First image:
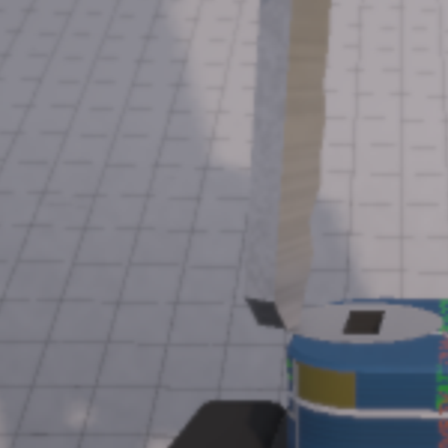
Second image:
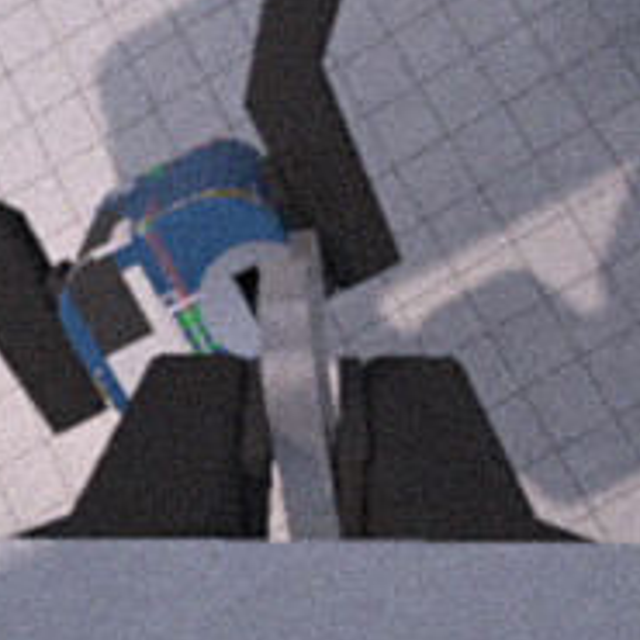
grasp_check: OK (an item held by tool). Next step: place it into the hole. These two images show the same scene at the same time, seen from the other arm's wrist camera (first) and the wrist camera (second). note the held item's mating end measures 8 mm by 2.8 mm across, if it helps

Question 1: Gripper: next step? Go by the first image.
Swing the item's rear end 4 degrees to the left, pivoting on its tip. Twist it 18 degrees anticlockwise, as seen from its rear end. Shift the item 7 mm to the right and 1 mm away from the viewer. Then guide it straight in.
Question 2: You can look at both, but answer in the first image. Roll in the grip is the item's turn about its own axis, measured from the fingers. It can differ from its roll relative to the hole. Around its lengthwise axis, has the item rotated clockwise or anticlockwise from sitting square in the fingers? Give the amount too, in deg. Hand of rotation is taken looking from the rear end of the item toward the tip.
10 degrees anticlockwise
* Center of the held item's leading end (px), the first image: (278, 324)
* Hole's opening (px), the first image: (364, 322)
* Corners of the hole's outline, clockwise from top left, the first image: (350, 310), (385, 311), (379, 334), (341, 334)
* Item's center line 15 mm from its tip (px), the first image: (289, 151)
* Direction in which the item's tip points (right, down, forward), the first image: [-0.09, 0.98, 0.18]
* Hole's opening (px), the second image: (259, 300)
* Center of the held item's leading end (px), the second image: (307, 256)
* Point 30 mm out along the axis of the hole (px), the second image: (267, 401)
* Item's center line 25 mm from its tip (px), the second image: (306, 336)
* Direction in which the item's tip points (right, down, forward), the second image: [-0.02, -0.24, 0.97]
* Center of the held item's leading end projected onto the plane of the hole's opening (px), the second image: (307, 255)
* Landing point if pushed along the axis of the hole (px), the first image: (278, 327)
